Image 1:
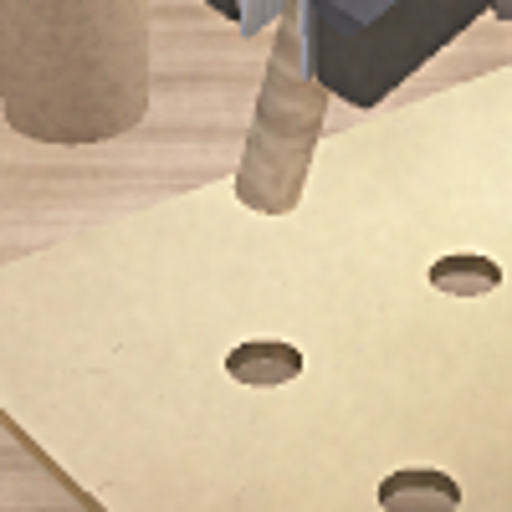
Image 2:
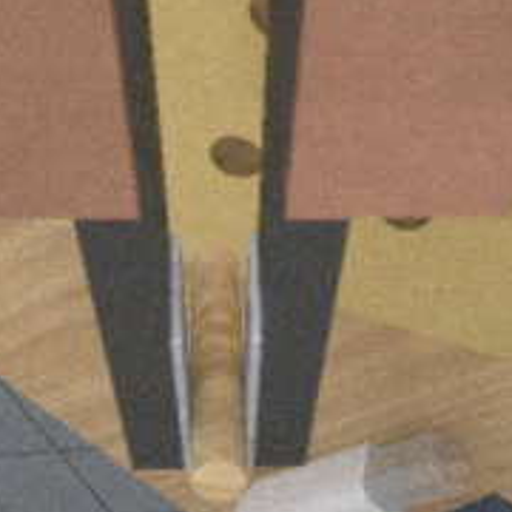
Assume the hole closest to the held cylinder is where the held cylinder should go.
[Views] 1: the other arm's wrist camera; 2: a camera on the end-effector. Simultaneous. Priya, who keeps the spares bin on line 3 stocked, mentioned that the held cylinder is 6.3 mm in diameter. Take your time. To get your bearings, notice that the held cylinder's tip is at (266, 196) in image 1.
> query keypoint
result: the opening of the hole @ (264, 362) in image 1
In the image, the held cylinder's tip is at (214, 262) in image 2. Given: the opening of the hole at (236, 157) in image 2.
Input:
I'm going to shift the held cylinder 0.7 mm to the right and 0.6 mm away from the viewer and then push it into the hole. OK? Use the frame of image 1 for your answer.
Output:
Not yet. That move goes the wrong way. Swing the held cylinder's tail end 14.5° to the left and 2.8° away from the viewer, pivoting on its leading end. Move the held cylinder 0.7 mm to the left and 0.6 mm away from the viewer. Then slide it straight in.
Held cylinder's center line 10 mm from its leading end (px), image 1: (291, 108)
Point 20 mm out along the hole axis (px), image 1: (258, 190)
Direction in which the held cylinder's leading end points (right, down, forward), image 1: [-0.24, 0.78, 0.59]
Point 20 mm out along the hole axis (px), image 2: (207, 263)
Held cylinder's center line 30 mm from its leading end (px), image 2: (218, 434)
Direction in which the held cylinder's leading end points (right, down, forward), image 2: [-0.08, -0.75, 0.66]
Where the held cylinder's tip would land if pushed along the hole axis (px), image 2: (243, 157)
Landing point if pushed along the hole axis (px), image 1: (271, 366)
